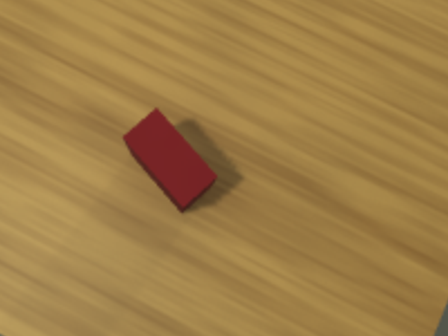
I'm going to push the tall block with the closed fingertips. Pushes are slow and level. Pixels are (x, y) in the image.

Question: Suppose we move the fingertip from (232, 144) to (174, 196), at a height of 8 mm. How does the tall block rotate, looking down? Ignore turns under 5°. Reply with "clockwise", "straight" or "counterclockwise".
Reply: clockwise
